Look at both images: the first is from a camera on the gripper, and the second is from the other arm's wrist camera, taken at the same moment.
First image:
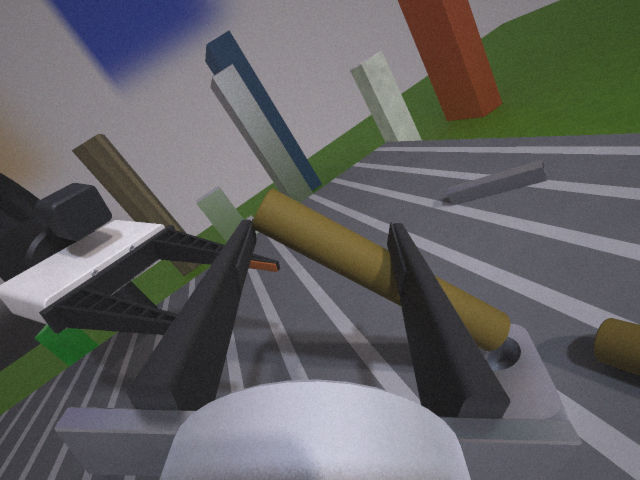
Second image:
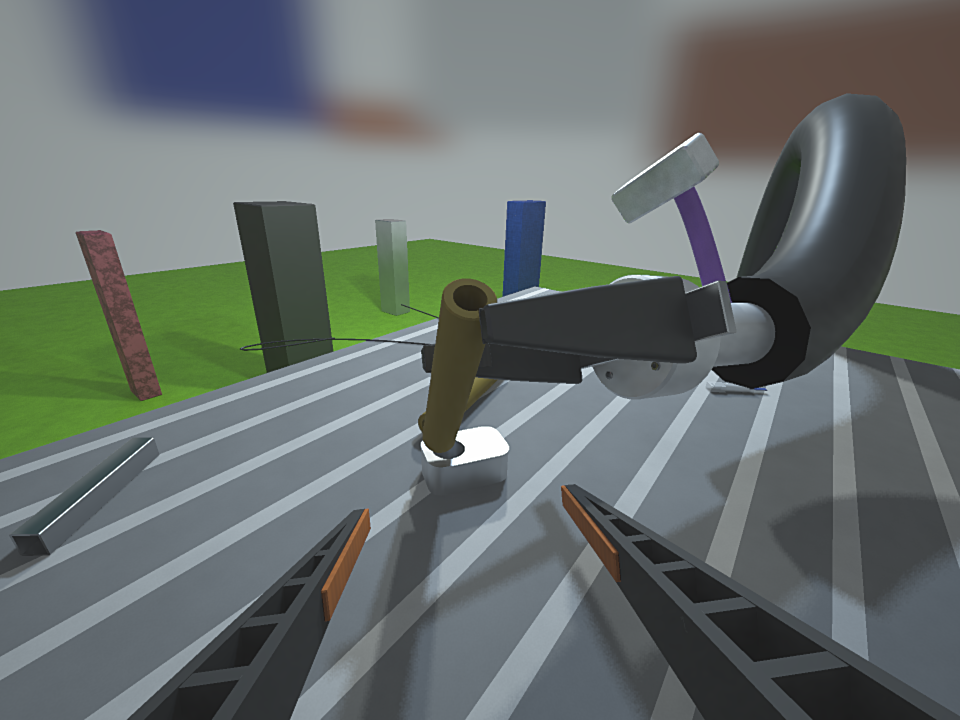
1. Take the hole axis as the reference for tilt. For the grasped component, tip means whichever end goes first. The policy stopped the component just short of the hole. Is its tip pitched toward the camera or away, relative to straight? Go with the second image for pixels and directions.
Its tip is pitched away from the camera.
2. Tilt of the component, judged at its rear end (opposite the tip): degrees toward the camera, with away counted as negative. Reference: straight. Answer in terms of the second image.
33°
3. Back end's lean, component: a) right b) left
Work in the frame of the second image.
a
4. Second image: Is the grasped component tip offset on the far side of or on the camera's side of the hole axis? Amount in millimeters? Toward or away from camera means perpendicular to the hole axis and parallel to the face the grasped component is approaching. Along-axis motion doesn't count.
1 mm to the far side
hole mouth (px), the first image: (496, 352)
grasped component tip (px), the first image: (494, 331)
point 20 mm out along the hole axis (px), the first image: (484, 325)
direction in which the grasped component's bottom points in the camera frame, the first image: [0.88, 0.47, 0.08]
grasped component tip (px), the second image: (439, 436)
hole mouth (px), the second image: (448, 448)
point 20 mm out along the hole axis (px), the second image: (448, 422)
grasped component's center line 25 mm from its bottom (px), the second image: (443, 420)
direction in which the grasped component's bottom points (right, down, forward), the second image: [-0.17, 0.55, 0.82]
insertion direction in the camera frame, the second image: [-0.03, 0.92, 0.40]
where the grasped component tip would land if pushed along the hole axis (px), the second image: (439, 448)
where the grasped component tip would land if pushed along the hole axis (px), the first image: (499, 342)
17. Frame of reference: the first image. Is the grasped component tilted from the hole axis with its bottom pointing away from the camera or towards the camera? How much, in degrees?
6° towards
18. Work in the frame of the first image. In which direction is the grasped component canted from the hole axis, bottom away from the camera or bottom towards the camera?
towards
